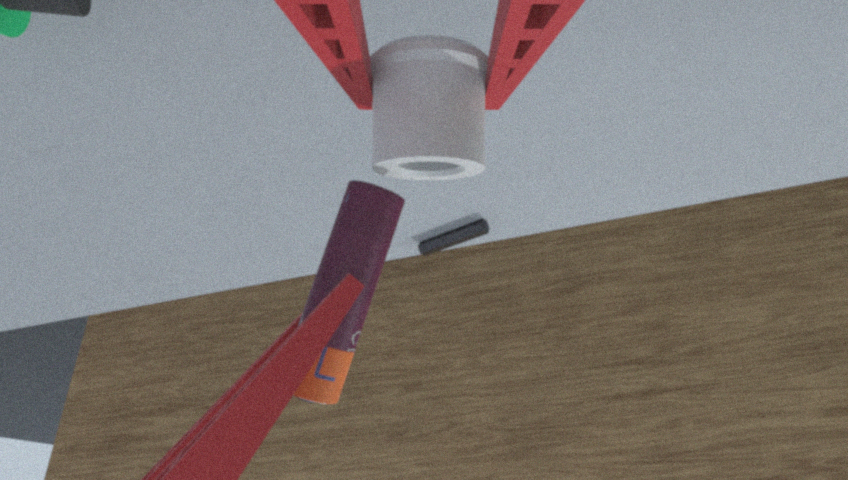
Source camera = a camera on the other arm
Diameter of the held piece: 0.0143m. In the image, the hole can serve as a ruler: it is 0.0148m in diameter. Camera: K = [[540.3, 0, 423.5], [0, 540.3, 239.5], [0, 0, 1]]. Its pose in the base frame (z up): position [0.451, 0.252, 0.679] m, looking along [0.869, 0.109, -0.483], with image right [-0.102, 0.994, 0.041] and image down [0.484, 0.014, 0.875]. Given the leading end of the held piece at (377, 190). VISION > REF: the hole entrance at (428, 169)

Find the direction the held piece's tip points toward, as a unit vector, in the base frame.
[-0.38, 0.31, -0.87]
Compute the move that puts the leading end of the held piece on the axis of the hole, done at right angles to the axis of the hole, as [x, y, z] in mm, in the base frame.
[-5.2, 11.6, 2.4]
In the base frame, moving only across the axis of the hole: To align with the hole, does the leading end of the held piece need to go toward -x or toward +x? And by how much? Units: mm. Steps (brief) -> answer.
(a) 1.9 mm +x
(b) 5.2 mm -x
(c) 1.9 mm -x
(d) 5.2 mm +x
Move to the right ≈ 12.0 mm, along [-0.06, 1.00, 0.03]
Move away from the viewer ≈ -4.9 mm, along [0.91, 0.07, -0.41]
x: 12.0 × -0.06 + -4.9 × 0.91 = -5.2 mm
Final answer: b
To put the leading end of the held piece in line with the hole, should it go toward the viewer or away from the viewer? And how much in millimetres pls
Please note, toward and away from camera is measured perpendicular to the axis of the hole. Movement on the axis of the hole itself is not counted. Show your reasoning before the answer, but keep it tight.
Tip at (377, 190), hole at (428, 169)
Gap along the axis ≈ 4.3 mm
Pushed straight in, it lands at (377, 173)
Its miss has a component of 4.2 px away from the viewer
Scale that way ≈ 0.86 px/mm
Offset = 4.2 / 0.86 = 4.9 mm
Final answer: toward, 4.9 mm
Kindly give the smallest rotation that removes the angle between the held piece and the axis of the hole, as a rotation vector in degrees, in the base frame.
[-16, 1, 7]
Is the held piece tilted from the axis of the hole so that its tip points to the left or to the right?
right
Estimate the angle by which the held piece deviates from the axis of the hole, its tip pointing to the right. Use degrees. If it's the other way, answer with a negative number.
18
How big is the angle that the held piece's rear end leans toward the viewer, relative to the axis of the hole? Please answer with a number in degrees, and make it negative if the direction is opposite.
2
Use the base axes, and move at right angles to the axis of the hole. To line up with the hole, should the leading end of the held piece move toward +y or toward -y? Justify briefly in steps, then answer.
Move to the right ≈ 12.0 mm, along [-0.06, 1.00, 0.03]
Move away from the viewer ≈ -4.9 mm, along [0.91, 0.07, -0.41]
y: 12.0 × 1.0 + -4.9 × 0.07 = 11.7 mm
Final answer: +y
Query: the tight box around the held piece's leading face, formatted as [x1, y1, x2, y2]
[349, 179, 405, 201]
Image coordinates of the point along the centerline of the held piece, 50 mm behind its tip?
(307, 393)
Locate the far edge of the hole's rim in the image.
(427, 175)
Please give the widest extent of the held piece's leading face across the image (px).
60 px
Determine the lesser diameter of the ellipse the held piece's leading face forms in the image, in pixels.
11 px
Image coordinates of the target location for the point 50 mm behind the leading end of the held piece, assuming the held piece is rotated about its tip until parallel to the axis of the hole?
(374, 402)
